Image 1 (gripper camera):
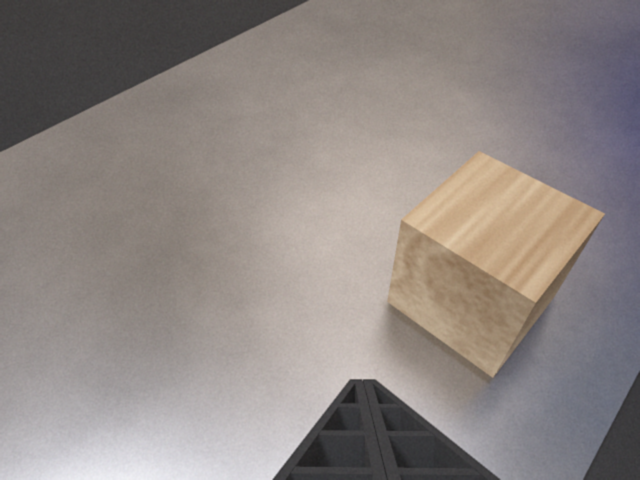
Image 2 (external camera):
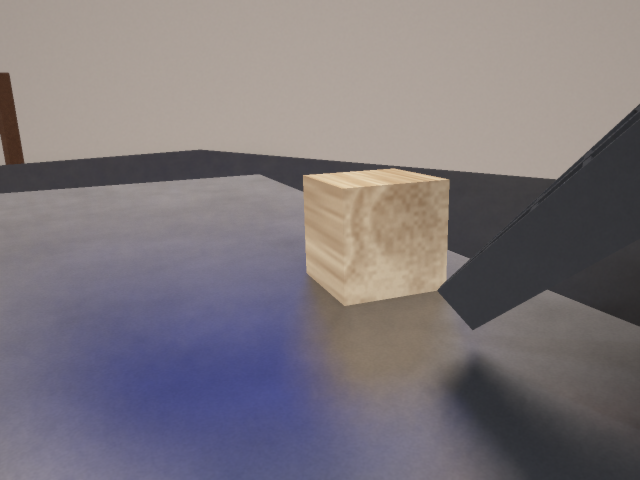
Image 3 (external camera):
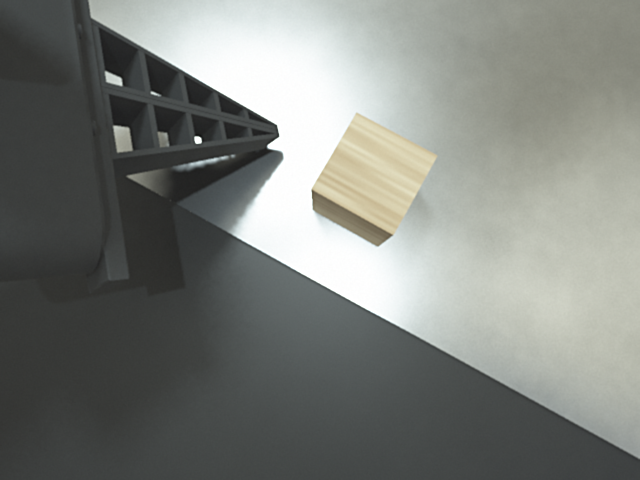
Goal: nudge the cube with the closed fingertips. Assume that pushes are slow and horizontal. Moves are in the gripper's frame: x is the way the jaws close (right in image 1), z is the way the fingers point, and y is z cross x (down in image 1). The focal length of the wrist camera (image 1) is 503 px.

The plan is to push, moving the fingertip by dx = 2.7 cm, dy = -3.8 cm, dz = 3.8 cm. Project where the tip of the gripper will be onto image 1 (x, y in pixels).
[436, 250]

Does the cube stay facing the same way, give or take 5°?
No.

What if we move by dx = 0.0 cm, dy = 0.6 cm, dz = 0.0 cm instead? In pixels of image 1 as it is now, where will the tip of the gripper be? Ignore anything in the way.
[362, 428]

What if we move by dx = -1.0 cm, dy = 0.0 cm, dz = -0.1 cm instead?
[325, 407]

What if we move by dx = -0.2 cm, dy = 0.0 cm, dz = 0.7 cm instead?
[351, 395]
